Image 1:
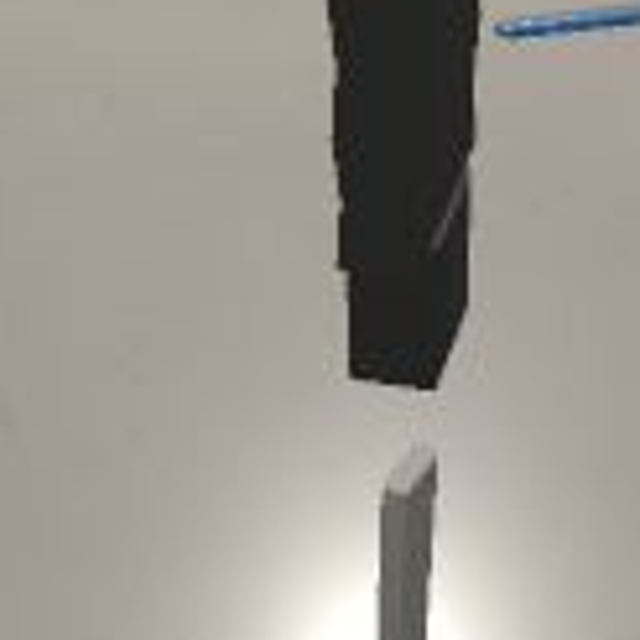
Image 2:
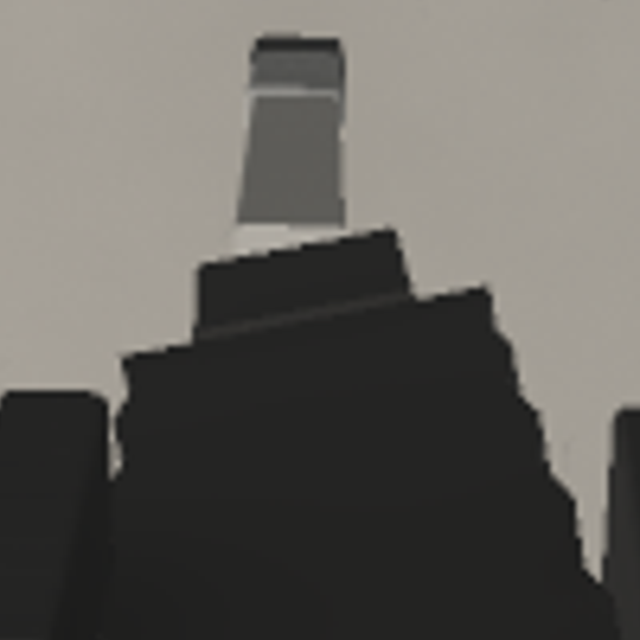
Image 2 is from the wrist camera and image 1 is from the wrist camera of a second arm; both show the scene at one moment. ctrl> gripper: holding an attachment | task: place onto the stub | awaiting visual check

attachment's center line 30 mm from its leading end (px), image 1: (409, 87)
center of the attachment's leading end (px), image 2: (306, 304)
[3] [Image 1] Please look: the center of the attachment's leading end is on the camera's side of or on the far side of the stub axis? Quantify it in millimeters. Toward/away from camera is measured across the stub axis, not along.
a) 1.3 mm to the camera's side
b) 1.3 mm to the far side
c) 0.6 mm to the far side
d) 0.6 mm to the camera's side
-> a
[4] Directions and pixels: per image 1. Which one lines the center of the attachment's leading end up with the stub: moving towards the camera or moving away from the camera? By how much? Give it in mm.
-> away, 1.3 mm
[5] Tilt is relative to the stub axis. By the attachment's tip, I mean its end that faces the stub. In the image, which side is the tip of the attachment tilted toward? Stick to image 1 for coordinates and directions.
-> Right
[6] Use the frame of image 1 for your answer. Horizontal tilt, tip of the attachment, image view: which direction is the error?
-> Right
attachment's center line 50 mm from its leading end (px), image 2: (338, 552)
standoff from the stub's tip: 18.5 mm
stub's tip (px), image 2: (289, 245)
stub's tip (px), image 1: (410, 468)
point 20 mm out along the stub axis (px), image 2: (286, 307)
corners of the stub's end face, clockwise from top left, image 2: (232, 224), (346, 226), (345, 266), (232, 264)
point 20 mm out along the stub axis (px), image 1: (417, 325)
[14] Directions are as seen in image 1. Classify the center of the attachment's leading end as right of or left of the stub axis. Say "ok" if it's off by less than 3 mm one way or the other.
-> ok
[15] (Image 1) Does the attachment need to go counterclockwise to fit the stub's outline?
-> No
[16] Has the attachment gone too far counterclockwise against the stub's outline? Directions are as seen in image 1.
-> Yes
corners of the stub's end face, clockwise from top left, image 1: (414, 441), (440, 450), (406, 496), (379, 487)
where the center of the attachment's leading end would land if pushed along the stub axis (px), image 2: (307, 247)
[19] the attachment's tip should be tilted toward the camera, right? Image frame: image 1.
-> yes
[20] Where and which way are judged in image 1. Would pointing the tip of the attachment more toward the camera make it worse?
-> No
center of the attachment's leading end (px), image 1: (409, 343)
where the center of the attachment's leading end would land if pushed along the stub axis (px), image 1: (403, 475)
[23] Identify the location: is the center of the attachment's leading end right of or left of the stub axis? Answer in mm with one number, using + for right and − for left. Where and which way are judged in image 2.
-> 1.5
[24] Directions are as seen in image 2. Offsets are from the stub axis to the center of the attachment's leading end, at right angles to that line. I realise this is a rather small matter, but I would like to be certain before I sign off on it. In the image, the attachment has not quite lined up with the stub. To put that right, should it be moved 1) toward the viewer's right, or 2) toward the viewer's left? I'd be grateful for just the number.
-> 2
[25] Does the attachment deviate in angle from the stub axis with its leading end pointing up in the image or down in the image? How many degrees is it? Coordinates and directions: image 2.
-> up, 1°
